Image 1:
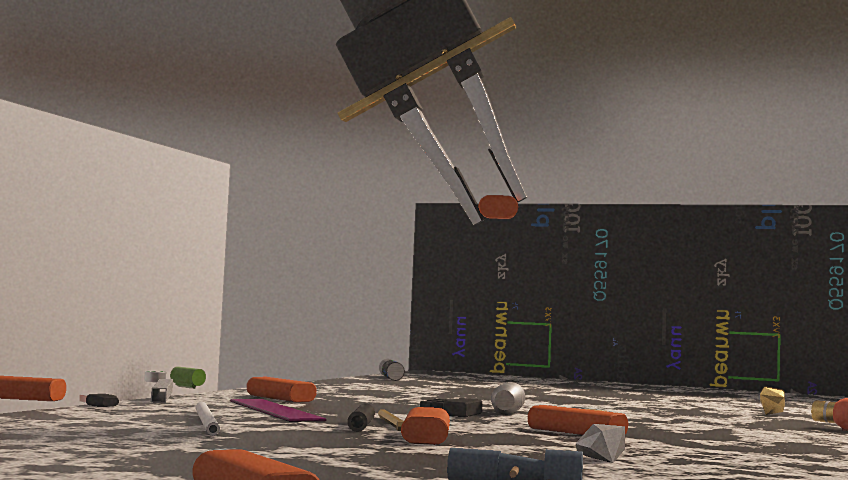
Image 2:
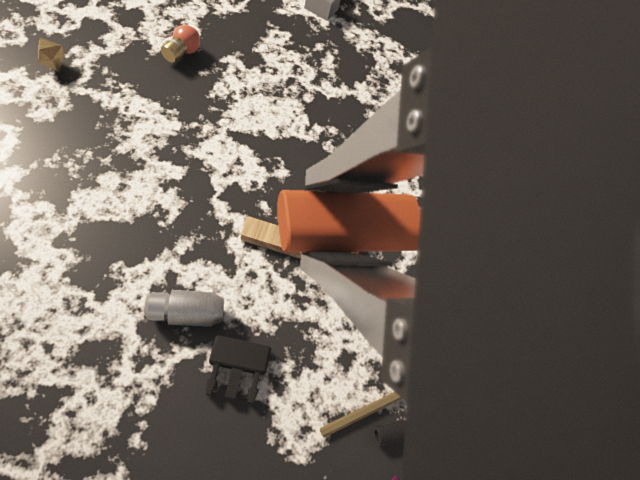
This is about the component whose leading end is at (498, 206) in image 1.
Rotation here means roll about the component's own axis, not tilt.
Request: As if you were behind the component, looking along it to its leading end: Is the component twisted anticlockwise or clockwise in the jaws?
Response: Anticlockwise

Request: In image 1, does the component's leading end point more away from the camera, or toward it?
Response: Toward
